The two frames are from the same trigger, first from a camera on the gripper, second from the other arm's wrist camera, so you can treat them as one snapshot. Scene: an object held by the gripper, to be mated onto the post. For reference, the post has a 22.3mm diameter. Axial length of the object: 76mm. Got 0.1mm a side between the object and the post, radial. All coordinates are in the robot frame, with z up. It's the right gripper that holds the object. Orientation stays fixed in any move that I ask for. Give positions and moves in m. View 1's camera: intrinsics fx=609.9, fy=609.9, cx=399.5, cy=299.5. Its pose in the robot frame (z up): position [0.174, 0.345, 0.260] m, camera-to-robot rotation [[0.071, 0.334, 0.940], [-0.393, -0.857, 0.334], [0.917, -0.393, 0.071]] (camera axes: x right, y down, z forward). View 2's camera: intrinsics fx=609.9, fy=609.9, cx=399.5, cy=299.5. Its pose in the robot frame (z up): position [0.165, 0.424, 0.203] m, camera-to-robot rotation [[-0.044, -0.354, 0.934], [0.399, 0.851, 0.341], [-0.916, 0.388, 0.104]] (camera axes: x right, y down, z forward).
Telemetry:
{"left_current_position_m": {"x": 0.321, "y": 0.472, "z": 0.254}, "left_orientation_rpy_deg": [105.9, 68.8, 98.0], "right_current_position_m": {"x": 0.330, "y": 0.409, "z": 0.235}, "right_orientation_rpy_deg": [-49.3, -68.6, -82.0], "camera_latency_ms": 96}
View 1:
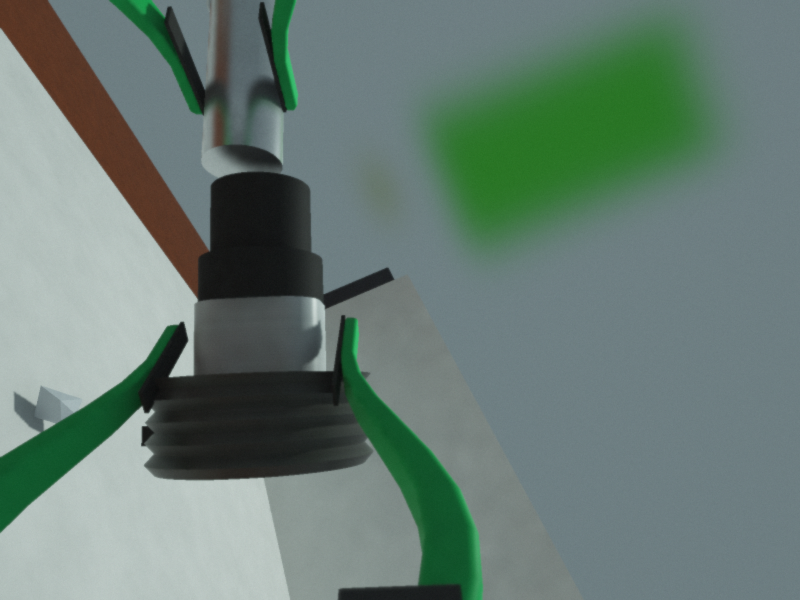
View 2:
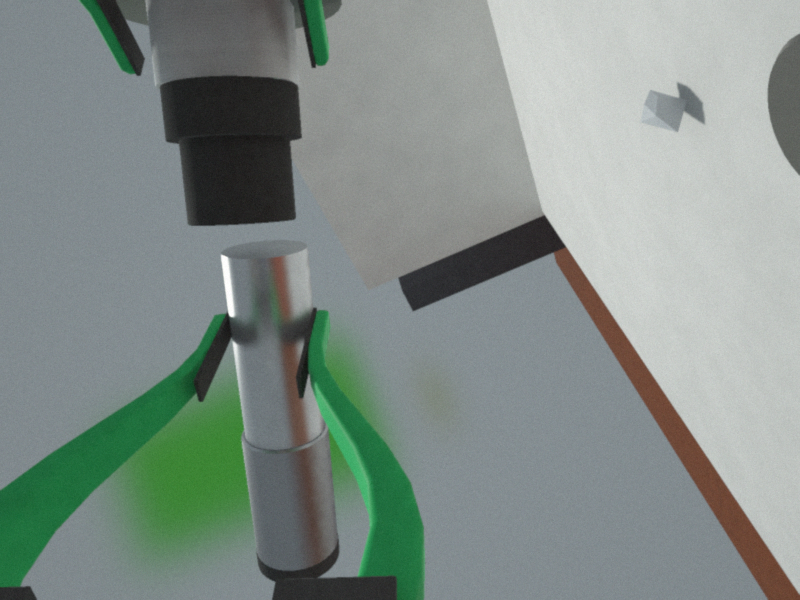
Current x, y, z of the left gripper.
{"x": 0.321, "y": 0.472, "z": 0.254}
